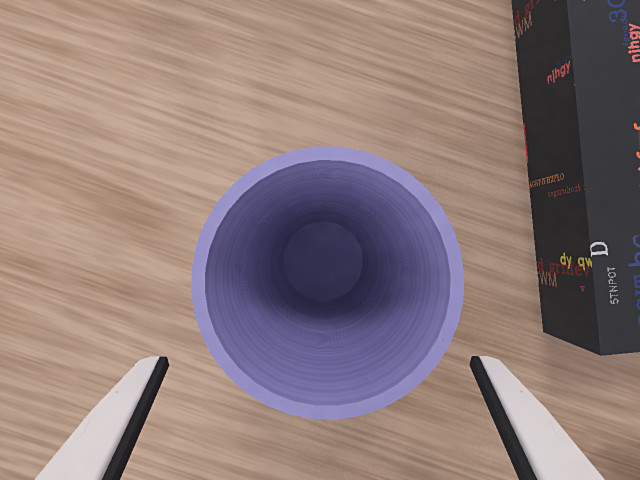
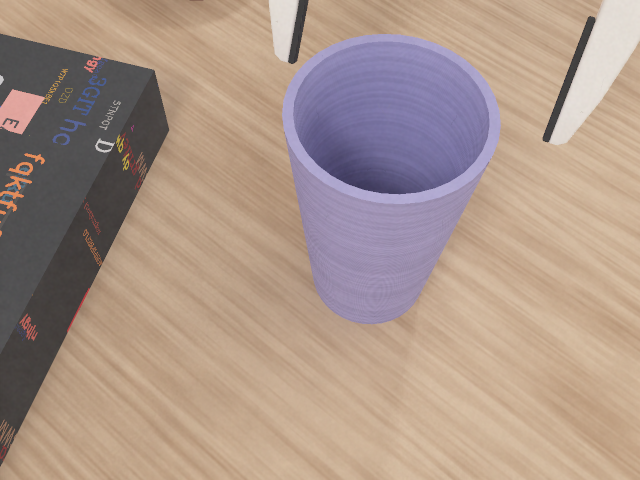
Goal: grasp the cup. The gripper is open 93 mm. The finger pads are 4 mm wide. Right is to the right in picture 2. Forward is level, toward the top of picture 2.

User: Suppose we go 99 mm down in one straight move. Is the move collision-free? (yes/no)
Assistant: no
